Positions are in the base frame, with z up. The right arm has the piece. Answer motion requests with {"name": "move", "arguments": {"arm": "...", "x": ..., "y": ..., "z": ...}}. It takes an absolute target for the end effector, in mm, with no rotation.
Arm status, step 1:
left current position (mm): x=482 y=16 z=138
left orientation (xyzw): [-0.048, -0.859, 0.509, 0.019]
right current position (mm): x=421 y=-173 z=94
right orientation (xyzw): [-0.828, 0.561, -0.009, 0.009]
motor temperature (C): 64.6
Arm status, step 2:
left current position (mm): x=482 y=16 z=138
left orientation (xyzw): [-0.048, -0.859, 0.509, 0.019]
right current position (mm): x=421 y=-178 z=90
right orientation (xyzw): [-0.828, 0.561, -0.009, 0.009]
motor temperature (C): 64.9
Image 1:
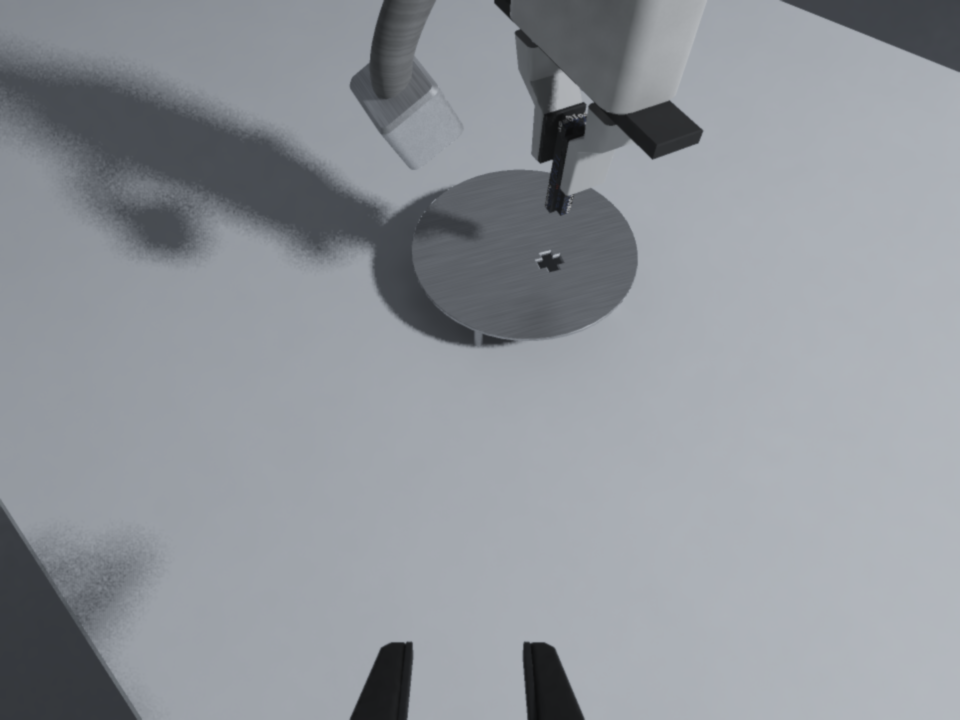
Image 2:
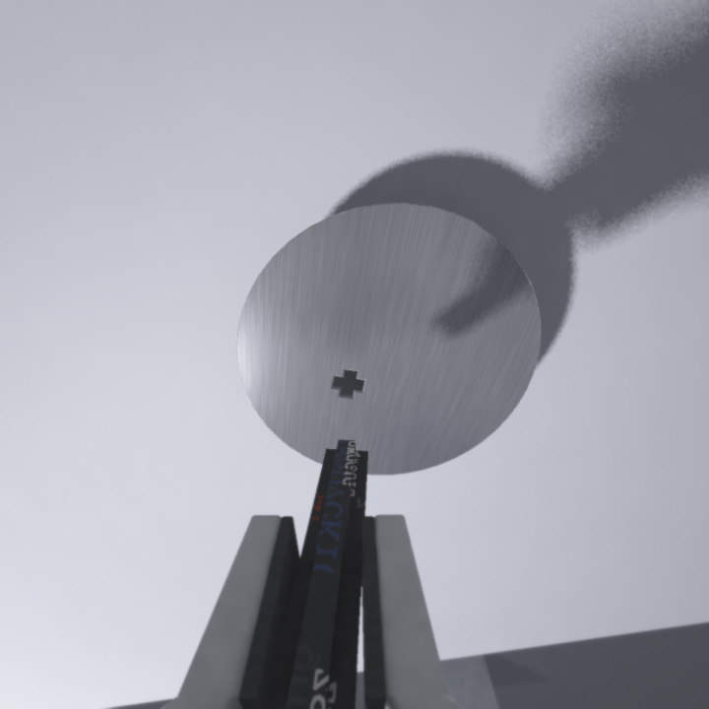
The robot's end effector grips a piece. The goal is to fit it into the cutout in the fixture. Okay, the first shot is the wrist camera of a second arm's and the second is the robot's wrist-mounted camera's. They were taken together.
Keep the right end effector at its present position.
{"name": "move", "arguments": {"arm": "right", "x": 421, "y": -178, "z": 90}}

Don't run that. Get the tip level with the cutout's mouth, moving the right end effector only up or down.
{"name": "move", "arguments": {"arm": "right", "x": 421, "y": -178, "z": 50}}

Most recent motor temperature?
64.9 C

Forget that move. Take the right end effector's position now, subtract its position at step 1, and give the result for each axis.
x=0 y=-5 z=-4
